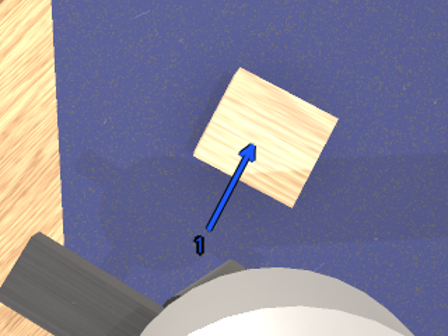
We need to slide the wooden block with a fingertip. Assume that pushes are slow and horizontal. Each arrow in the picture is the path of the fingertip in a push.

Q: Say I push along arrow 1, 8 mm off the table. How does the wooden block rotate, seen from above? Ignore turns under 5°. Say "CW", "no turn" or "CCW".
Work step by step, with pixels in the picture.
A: The push goes from (209, 228) to (252, 146).
In the picture, it goes mostly up.
The center of mass is at (260, 136).
The push's line passes through the center of mass.
Pushing up, through the center of mass, slides it with almost no turn.
Answer: no turn
